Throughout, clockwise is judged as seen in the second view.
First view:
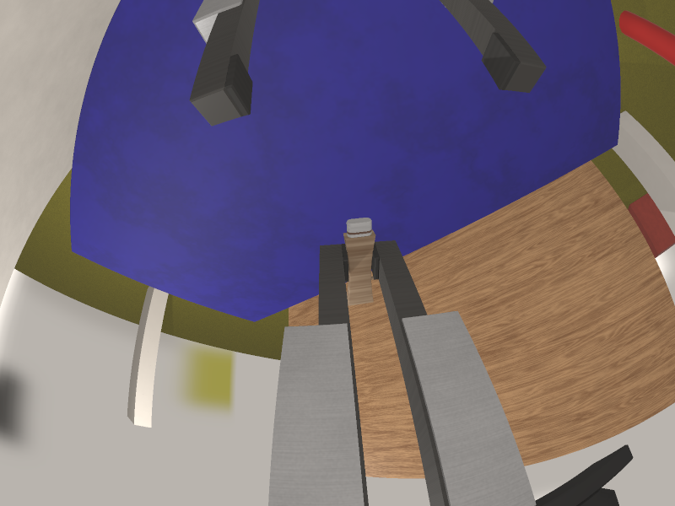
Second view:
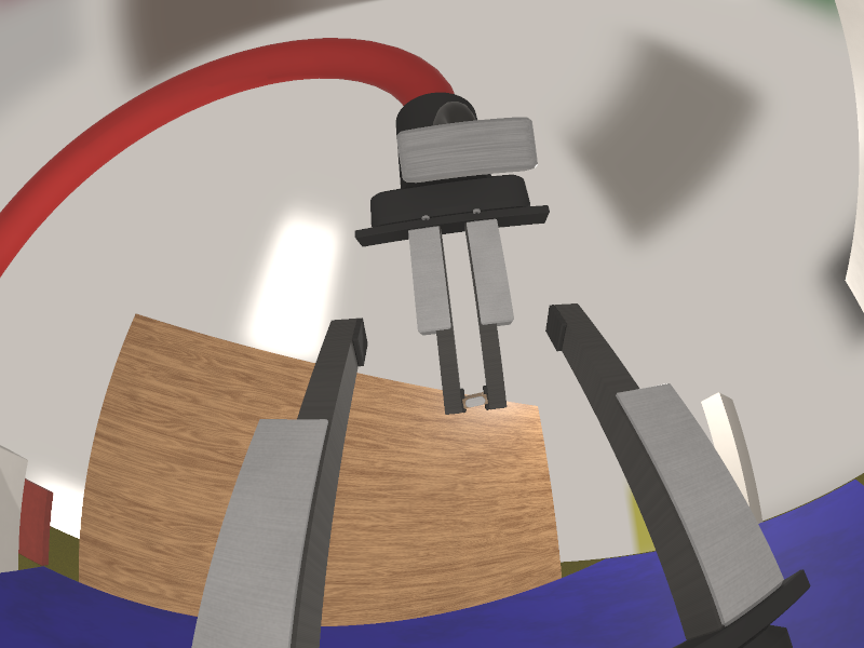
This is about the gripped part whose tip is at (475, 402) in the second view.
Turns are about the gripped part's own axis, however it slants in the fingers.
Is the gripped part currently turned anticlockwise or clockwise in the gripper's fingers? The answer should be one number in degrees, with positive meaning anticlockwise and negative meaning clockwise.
+6
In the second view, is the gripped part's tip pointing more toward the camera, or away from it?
Toward
